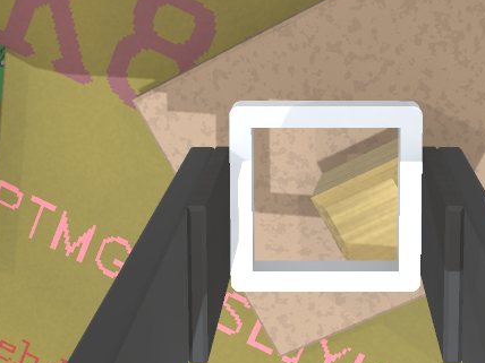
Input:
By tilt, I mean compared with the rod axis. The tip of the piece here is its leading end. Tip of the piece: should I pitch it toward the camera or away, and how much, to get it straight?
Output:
Toward, 8°
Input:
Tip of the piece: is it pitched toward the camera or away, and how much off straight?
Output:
Away, 8°
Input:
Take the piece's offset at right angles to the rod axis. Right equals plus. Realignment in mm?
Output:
8.9 mm
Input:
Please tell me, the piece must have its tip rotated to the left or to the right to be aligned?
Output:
To the right.
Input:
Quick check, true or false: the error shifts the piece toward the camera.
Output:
True
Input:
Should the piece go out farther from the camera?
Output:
Yes
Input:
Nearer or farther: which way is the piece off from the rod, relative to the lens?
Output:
Nearer
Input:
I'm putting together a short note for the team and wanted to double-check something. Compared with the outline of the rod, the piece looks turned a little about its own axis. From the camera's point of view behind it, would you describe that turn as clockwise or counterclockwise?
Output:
Clockwise
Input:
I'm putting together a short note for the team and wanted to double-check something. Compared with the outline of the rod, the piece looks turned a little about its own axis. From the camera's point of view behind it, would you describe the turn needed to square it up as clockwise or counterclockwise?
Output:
Counterclockwise
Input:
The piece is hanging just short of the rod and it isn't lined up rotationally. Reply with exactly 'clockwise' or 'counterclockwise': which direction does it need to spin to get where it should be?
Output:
counterclockwise
